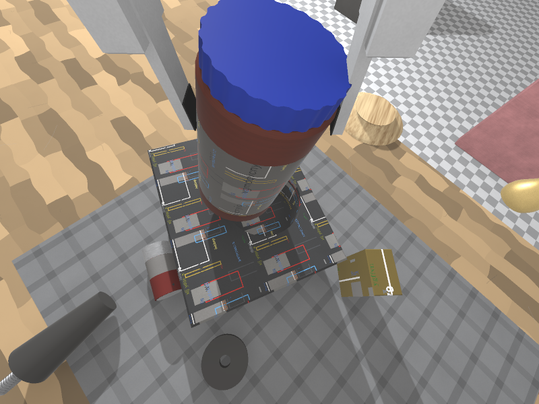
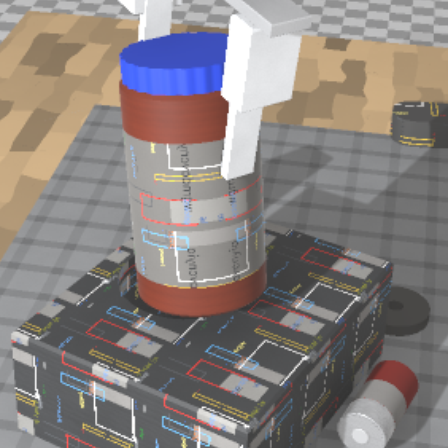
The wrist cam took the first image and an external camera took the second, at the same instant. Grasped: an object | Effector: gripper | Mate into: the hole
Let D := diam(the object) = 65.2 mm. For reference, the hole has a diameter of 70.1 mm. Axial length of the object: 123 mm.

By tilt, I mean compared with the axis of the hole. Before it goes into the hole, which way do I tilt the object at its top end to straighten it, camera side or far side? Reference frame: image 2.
Camera side

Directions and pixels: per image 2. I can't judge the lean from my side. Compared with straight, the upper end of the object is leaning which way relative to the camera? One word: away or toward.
away

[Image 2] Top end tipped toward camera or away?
away

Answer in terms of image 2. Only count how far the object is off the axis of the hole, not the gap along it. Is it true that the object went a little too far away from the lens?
No

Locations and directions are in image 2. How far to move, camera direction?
22.2 mm away from the camera.

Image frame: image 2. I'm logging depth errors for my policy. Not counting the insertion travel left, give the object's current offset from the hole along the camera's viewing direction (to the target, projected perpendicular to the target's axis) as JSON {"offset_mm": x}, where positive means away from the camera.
{"offset_mm": -22.2}

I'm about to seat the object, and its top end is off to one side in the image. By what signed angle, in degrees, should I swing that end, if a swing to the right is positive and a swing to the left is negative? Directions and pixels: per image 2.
5°

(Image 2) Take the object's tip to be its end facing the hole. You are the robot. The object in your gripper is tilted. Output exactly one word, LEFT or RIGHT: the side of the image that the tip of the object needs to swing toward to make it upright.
LEFT

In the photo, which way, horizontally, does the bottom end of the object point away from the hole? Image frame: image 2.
Right

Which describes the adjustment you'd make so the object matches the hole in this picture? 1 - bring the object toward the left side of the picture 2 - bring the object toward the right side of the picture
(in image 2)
1

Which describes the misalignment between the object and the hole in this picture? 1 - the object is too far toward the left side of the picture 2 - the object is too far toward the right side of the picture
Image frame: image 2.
2
